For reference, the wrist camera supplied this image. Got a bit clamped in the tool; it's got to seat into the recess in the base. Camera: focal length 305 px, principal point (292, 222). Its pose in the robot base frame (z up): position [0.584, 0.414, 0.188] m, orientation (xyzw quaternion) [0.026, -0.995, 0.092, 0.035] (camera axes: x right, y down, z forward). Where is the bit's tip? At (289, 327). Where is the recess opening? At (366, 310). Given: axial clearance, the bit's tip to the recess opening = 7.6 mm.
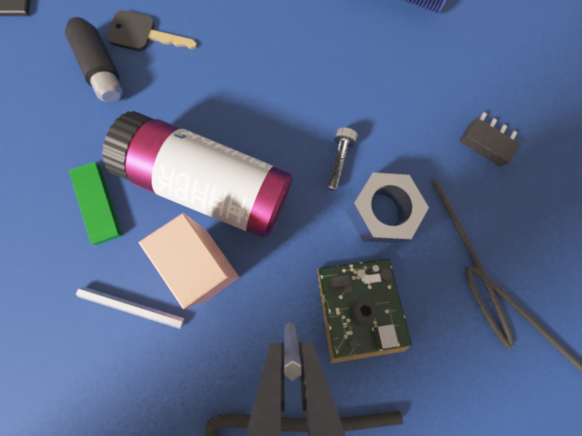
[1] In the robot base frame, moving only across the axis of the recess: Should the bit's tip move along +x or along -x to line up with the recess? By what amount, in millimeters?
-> 41.9 mm -x

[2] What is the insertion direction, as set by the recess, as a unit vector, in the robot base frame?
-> [-0.03, 0.18, -0.98]

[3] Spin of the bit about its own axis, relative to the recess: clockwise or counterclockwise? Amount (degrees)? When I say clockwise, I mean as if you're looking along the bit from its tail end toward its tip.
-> 7 deg clockwise

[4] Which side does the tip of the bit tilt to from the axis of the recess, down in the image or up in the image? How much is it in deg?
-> 13 deg up

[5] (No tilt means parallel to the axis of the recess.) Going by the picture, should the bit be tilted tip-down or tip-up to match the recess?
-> tip-down

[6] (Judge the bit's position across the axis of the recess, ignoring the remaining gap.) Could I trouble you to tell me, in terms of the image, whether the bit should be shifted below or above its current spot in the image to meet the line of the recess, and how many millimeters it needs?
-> Above, 9.2 mm

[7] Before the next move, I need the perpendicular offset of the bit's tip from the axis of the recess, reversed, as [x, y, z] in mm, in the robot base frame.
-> [-41.9, -10.6, -0.5]

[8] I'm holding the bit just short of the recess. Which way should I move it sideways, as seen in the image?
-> Right.

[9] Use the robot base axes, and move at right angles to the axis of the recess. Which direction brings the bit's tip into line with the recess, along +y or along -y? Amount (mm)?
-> 10.6 mm -y

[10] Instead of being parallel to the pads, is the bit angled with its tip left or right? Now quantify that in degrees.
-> 0 deg
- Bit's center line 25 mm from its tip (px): (290, 340)
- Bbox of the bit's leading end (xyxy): [284, 322, 294, 333]
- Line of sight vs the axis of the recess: 17 deg
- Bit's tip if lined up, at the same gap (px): (370, 309)
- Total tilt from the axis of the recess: 14 deg
